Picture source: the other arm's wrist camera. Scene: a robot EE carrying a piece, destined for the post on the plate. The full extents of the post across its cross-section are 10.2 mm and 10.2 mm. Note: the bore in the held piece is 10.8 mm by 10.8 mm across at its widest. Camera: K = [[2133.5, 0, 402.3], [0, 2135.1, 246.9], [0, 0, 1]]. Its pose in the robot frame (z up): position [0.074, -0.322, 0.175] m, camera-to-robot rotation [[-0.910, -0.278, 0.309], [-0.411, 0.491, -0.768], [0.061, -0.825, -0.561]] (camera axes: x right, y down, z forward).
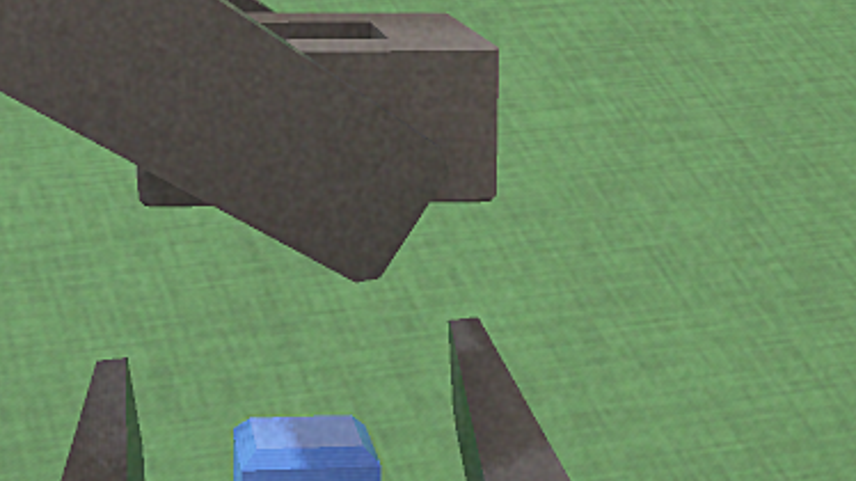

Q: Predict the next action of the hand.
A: It's lined up and straight, so push it straight on.
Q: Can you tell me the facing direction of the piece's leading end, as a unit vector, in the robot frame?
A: [-0.20, 0.32, -0.93]
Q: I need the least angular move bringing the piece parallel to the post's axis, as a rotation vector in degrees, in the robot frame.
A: [0, 0, 0]
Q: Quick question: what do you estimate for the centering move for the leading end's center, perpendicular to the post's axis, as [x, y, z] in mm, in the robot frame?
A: [0.0, -0.1, 0.0]
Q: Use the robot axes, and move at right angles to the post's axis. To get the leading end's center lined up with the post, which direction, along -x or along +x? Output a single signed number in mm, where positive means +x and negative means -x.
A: 0
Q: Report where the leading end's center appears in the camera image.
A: (304, 173)
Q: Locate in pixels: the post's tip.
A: (305, 431)
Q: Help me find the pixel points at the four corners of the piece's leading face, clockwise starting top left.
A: (133, 147), (443, 143), (499, 202), (139, 208)
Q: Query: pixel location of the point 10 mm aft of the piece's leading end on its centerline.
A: (304, 35)
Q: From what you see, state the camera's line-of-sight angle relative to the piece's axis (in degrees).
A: 80 degrees
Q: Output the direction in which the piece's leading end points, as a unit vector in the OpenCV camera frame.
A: [-0.01, 0.98, 0.21]
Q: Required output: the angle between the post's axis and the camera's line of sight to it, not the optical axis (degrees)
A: 73 degrees
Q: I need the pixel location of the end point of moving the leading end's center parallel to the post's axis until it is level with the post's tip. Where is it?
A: (304, 431)
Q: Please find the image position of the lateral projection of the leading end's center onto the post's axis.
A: (305, 173)
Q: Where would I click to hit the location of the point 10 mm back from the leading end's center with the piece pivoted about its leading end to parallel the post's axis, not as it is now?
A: (304, 35)
